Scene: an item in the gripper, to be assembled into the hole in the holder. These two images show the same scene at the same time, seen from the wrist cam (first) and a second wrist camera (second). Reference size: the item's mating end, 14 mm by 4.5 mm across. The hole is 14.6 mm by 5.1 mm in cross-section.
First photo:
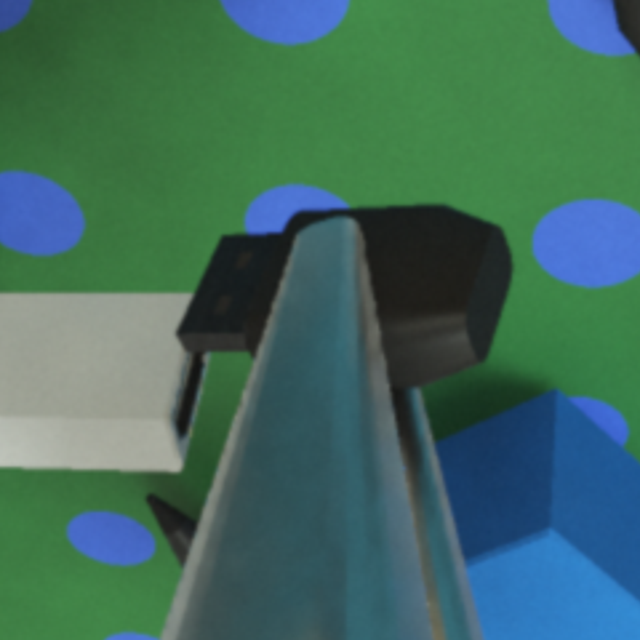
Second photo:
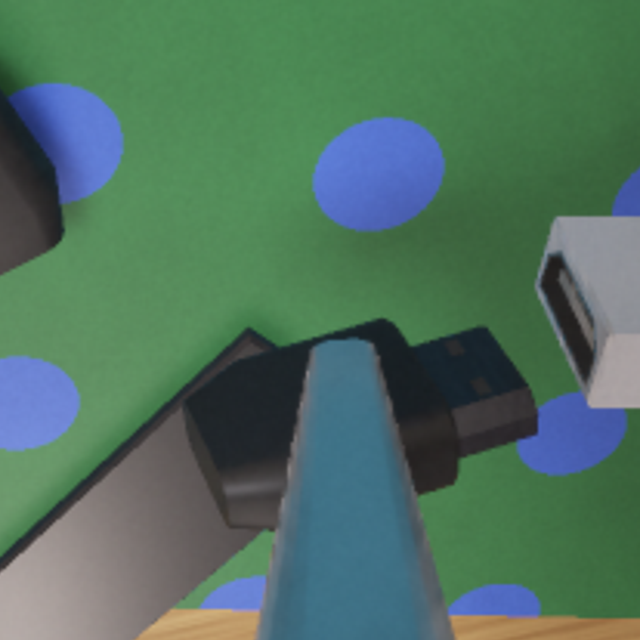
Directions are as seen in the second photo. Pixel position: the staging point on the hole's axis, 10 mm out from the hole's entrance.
[465, 309]

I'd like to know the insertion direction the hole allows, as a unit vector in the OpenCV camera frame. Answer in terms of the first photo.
[-0.98, -0.01, 0.22]

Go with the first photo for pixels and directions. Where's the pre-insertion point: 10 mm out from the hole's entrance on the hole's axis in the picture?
[283, 382]

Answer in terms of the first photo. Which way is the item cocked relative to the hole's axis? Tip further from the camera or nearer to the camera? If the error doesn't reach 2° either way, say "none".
Further

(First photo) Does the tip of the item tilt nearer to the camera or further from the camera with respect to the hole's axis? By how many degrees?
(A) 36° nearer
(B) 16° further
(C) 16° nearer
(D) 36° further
B

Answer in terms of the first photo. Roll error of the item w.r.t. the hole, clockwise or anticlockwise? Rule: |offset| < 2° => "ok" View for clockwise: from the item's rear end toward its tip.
ok

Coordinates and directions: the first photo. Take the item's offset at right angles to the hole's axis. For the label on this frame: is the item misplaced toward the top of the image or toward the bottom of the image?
Top

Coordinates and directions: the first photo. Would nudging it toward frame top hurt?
Yes

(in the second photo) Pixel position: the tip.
[507, 372]

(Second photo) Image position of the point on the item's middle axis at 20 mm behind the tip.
[314, 430]

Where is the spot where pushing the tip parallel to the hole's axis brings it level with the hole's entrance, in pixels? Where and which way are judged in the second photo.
[536, 372]

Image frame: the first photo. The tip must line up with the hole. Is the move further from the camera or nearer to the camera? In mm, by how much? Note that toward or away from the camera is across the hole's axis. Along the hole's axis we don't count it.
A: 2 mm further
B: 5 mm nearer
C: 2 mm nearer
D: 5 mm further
D

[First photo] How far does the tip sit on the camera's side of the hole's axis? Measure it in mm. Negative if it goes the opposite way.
5

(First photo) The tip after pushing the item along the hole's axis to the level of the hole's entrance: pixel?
[178, 298]

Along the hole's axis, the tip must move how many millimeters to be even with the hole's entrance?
3 mm

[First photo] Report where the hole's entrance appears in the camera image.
[191, 381]

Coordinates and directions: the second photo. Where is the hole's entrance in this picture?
[569, 309]

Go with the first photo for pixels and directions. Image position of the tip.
[205, 298]

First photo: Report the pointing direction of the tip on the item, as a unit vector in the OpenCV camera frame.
[-0.88, 0.00, 0.48]
